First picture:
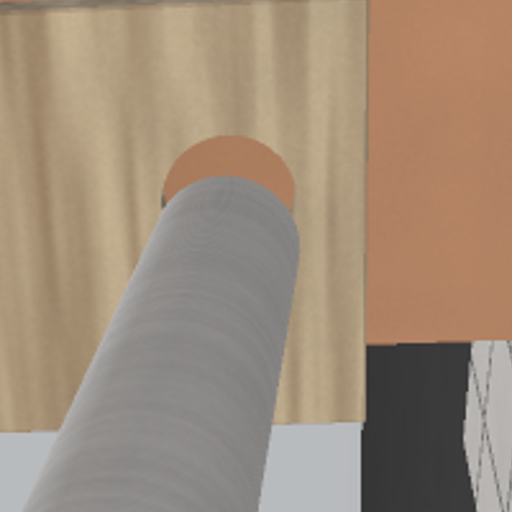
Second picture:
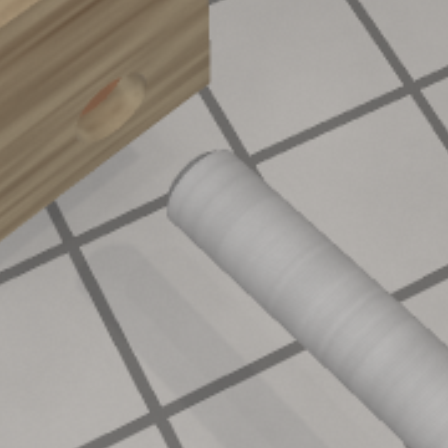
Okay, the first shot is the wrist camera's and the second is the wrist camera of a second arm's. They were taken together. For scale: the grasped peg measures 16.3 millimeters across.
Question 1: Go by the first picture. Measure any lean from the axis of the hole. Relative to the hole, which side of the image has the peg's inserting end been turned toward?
Right
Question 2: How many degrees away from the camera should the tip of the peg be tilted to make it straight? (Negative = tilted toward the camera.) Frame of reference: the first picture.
-2°
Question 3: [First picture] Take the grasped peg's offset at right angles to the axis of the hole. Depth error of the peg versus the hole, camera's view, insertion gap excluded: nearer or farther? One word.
nearer
